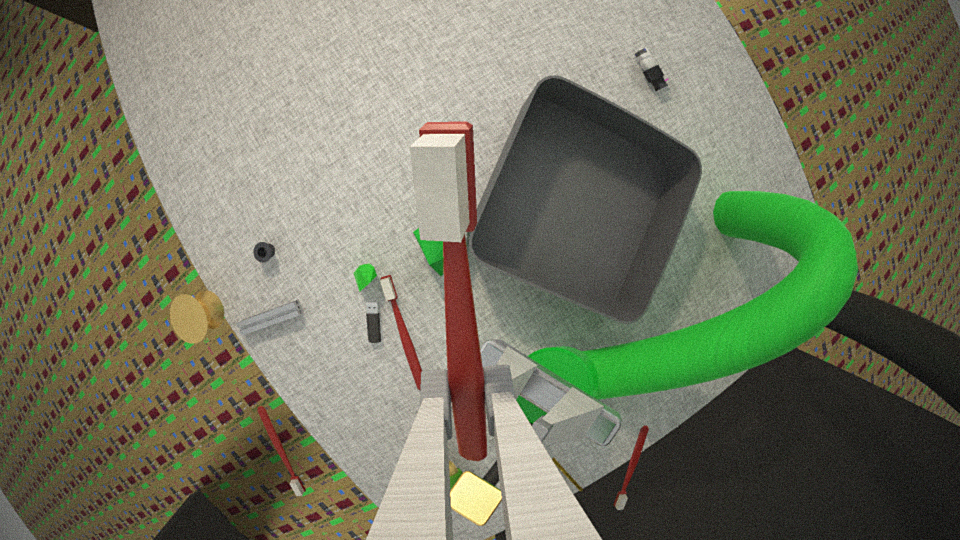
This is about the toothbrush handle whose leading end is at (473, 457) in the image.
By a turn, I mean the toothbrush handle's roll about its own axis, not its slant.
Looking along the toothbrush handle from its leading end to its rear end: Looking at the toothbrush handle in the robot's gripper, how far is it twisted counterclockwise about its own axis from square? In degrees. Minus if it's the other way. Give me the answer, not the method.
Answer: 15
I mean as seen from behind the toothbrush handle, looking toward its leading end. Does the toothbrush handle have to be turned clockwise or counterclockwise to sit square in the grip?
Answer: Counterclockwise
